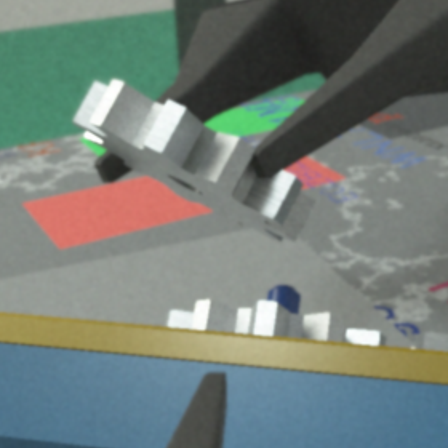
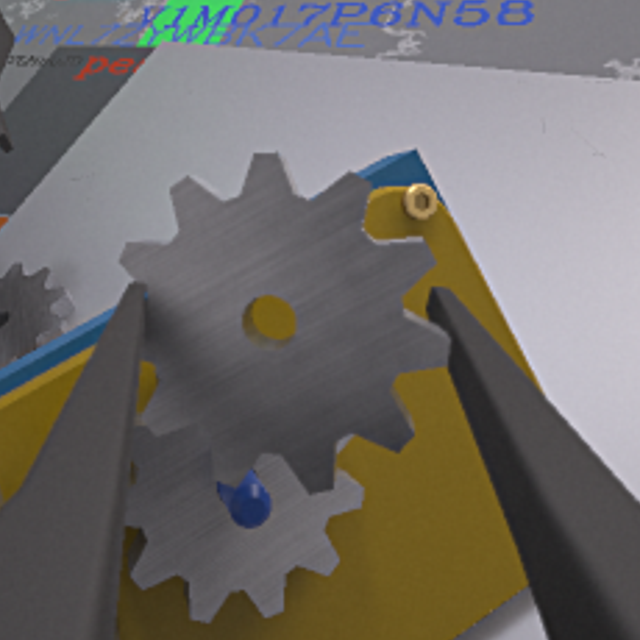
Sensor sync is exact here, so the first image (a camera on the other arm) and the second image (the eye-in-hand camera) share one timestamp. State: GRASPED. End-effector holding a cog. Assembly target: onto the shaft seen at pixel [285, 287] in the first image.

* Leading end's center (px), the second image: (277, 313)
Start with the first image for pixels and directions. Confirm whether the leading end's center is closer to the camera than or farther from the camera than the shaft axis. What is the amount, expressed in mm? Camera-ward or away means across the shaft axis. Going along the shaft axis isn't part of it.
Closer, 20.7 mm
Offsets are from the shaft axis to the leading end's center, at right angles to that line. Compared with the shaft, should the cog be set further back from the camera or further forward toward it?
Further back
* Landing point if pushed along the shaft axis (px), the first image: (176, 231)
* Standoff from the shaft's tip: 8.9 mm
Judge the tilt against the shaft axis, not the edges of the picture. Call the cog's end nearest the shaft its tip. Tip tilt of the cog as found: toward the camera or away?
As found, the tip is tilted 15° away from the camera.
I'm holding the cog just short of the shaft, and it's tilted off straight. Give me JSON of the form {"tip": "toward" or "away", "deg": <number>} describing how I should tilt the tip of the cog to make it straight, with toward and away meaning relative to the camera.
{"tip": "toward", "deg": 15}
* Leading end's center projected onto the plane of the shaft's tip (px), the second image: (260, 307)
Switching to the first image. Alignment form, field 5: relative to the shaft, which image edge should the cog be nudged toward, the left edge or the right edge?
Right edge
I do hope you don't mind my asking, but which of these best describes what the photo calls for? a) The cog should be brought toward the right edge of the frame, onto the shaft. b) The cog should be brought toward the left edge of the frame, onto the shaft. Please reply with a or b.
a
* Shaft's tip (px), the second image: (252, 509)
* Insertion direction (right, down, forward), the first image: [-0.13, 0.93, -0.34]
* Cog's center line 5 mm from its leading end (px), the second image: (272, 319)
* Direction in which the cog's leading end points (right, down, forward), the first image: [-0.46, 0.88, -0.10]
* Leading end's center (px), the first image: (185, 184)
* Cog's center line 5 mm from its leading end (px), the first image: (198, 159)
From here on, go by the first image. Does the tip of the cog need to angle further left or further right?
Further right
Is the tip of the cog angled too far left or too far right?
Too far left
